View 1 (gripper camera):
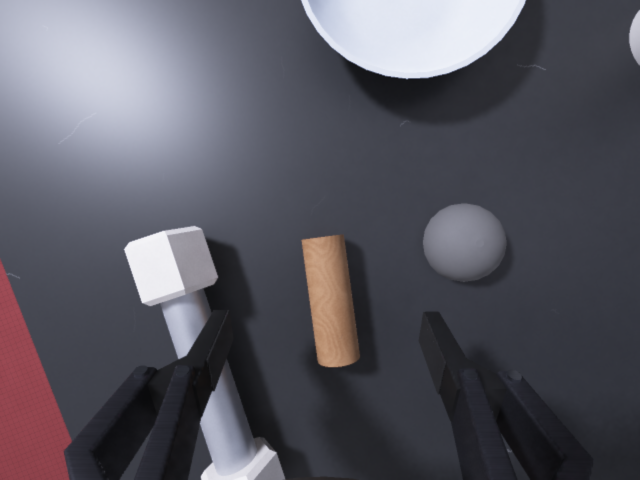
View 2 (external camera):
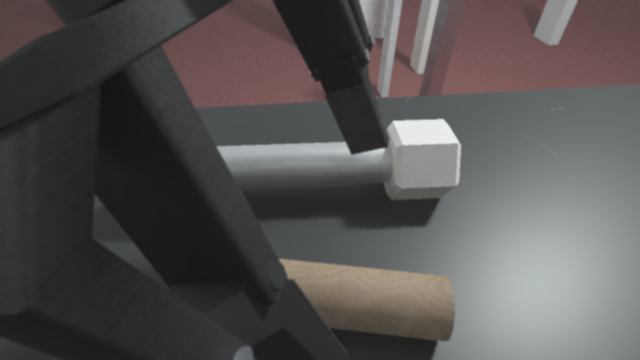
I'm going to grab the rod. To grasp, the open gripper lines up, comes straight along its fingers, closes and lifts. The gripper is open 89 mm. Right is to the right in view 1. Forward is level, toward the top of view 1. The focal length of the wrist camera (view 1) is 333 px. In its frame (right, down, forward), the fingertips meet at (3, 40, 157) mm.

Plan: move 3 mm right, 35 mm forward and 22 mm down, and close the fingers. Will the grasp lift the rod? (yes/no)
no

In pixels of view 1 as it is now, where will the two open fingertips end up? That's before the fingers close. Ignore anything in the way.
(247, 249) and (414, 250)

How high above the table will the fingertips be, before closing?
31 mm
